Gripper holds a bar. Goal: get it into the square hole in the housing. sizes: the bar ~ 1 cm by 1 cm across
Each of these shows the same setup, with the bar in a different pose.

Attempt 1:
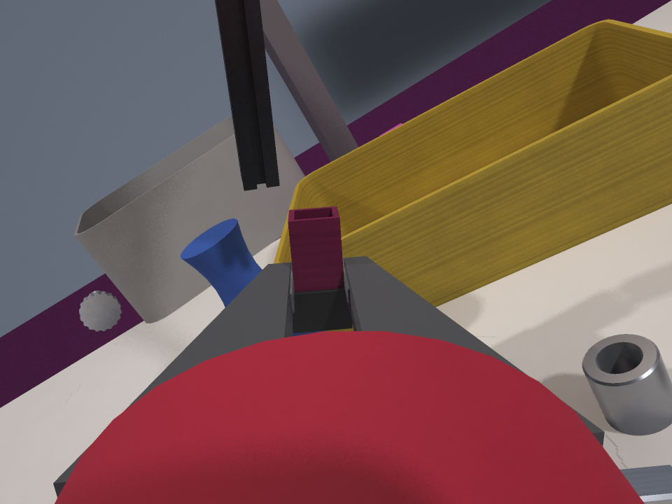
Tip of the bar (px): [259, 180]
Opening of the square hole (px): [313, 213]

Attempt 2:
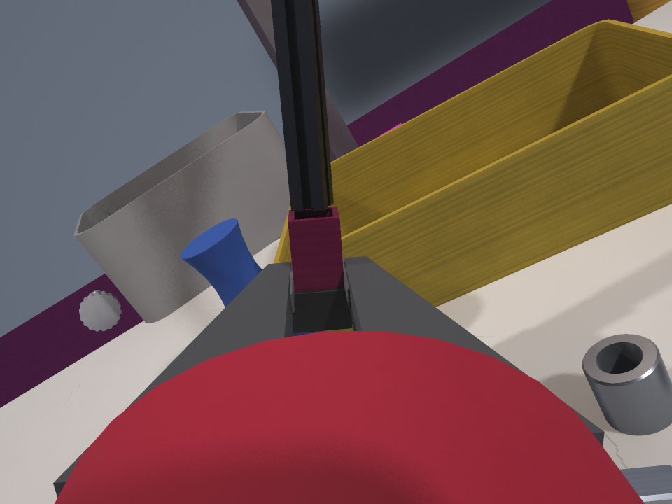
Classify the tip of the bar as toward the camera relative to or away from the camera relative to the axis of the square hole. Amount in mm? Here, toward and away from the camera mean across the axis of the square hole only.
1.4 mm away
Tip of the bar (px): [312, 207]
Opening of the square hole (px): [313, 213]

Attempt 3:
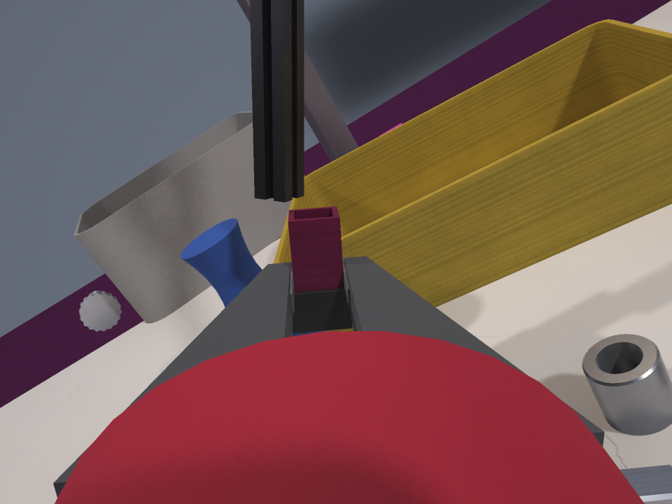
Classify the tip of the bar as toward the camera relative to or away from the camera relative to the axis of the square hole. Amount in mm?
3.1 mm toward
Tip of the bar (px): [279, 197]
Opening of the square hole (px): [313, 213]

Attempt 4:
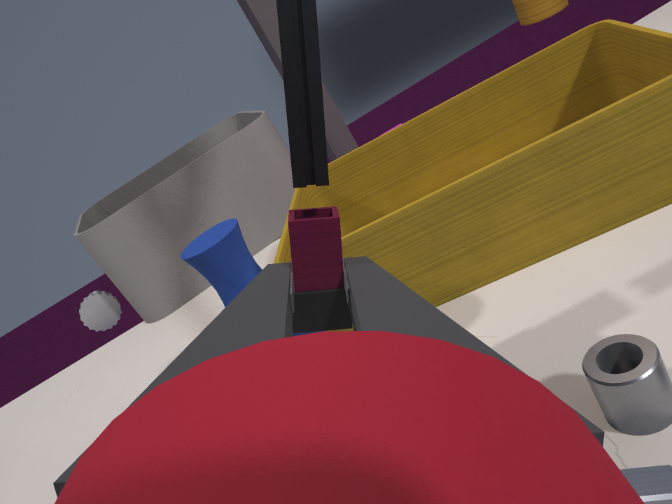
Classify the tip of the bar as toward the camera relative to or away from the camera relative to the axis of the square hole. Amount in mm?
0.0 mm
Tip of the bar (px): [310, 183]
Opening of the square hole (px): [313, 213]

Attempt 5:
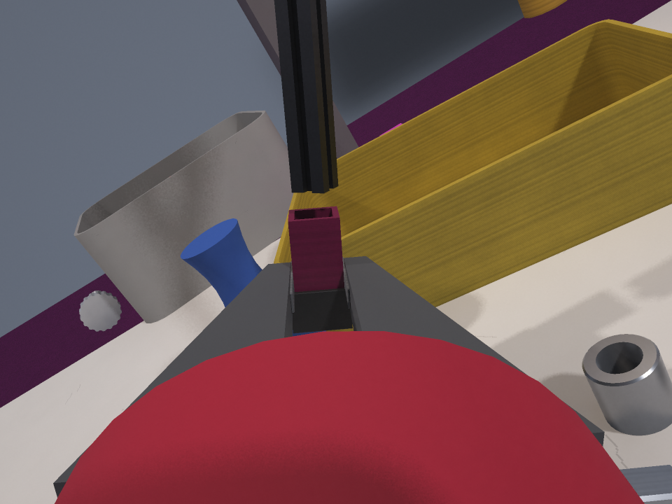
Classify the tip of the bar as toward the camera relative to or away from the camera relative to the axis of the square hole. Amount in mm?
1.2 mm toward
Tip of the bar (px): [315, 189]
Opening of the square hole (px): [313, 213]

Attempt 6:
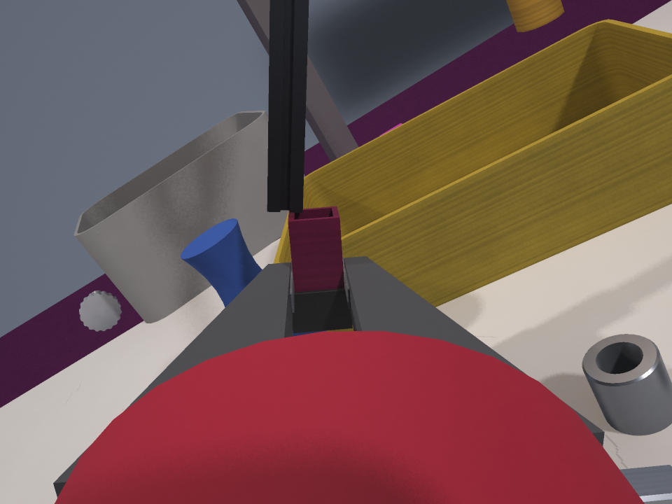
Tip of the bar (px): [285, 208]
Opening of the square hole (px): [313, 213]

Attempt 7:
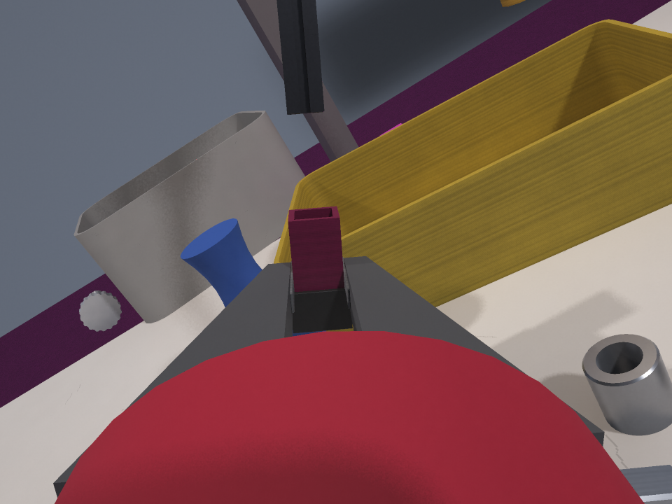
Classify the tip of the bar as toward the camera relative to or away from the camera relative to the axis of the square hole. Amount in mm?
0.3 mm toward
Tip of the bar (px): [305, 113]
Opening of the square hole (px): [313, 213]
